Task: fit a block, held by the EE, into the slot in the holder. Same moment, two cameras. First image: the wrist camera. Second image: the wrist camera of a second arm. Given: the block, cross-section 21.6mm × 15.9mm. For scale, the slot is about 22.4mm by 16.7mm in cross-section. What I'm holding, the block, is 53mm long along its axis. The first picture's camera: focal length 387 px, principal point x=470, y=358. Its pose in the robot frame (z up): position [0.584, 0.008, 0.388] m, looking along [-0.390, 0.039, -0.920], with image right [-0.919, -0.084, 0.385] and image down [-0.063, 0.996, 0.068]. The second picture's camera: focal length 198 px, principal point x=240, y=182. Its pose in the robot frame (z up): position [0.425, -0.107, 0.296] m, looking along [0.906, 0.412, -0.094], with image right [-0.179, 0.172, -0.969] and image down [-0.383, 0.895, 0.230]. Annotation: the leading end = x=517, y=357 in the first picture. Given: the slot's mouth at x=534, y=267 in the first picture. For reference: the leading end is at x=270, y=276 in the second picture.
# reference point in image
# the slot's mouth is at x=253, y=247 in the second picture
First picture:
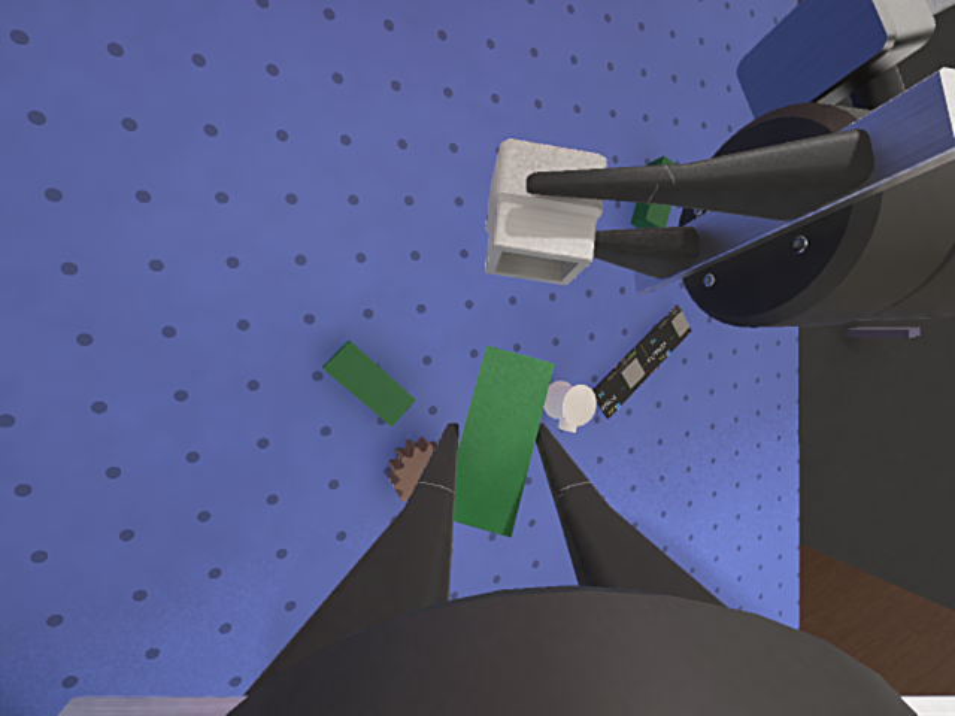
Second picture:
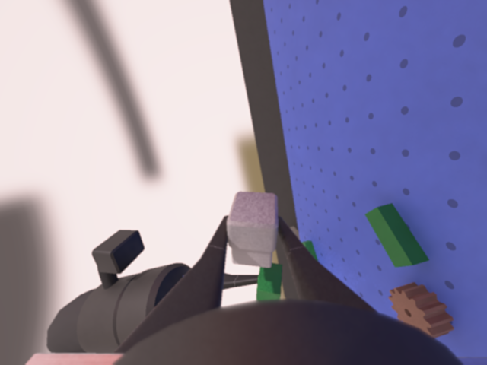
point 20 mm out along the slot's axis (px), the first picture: x=527, y=331
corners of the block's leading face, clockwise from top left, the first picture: x=486, y=344, x=554, y=363, x=544, y=369, x=484, y=352
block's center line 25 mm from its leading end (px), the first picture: x=497, y=432
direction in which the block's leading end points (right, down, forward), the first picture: [0.27, -0.95, 0.13]
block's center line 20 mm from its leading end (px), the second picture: x=268, y=289
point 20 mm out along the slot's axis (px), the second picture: x=252, y=268
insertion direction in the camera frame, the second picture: [-0.02, -0.87, -0.49]
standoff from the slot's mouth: 2.65 cm
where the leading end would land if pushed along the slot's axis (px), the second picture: x=272, y=249
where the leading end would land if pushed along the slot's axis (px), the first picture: x=526, y=280
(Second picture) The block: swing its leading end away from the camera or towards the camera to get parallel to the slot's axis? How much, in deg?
away, 8°
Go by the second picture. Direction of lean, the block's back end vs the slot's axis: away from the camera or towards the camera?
away
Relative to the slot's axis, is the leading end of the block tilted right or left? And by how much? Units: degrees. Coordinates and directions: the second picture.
0°
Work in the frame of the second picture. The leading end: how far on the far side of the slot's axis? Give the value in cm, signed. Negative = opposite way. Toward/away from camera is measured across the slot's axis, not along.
-0.03
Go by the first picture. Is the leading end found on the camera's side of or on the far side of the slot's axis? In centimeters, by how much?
far side, 1.19 cm
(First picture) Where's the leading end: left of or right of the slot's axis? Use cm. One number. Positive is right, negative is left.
-0.21
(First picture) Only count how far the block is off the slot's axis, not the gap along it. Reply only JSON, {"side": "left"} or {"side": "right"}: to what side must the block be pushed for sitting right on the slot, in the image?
{"side": "right"}
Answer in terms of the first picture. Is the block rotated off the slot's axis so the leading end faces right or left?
right
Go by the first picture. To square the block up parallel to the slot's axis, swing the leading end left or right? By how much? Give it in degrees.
left, 8°
